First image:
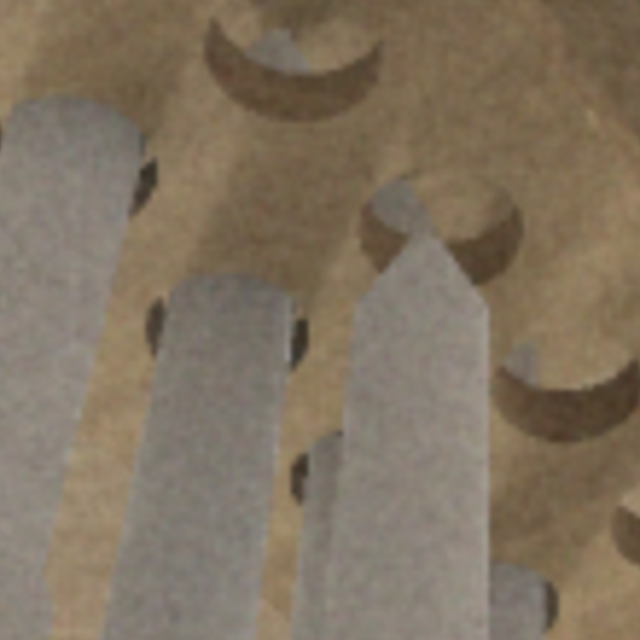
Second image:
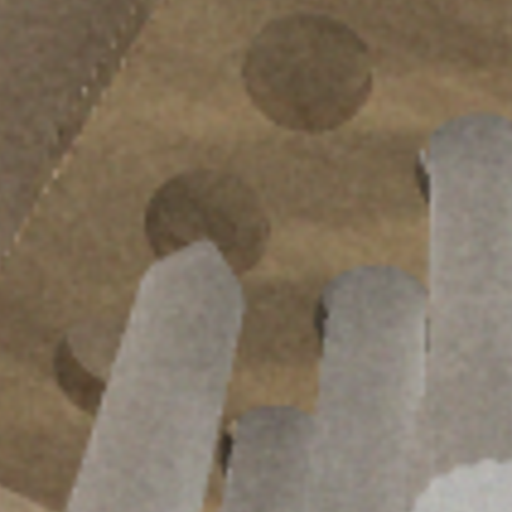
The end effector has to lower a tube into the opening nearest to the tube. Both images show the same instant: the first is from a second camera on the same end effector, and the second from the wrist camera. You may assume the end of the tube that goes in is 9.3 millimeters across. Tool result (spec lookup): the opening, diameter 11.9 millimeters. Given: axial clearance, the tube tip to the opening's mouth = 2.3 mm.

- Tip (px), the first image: (425, 245)
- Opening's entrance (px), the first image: (441, 231)
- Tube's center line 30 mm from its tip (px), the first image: (410, 566)
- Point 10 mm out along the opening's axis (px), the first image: (437, 322)
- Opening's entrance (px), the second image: (207, 226)
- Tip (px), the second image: (204, 250)
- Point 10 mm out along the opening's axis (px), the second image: (192, 283)
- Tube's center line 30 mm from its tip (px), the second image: (149, 454)
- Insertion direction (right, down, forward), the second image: [0.05, -0.32, 0.95]
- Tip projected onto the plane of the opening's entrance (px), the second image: (207, 237)
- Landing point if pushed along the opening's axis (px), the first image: (426, 225)
